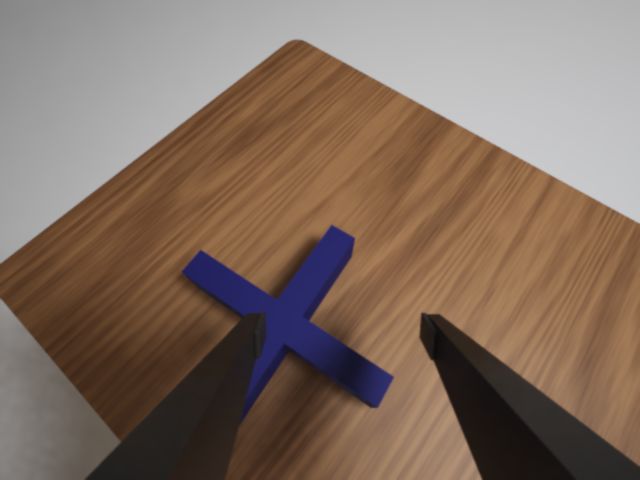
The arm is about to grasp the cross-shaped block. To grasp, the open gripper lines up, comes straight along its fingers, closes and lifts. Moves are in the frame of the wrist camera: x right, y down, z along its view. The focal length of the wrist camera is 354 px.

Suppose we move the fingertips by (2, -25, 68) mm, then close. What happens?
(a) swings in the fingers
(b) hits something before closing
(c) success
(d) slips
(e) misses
c

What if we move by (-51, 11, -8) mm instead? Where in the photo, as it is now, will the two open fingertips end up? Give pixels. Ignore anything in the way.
(113, 360) and (276, 361)
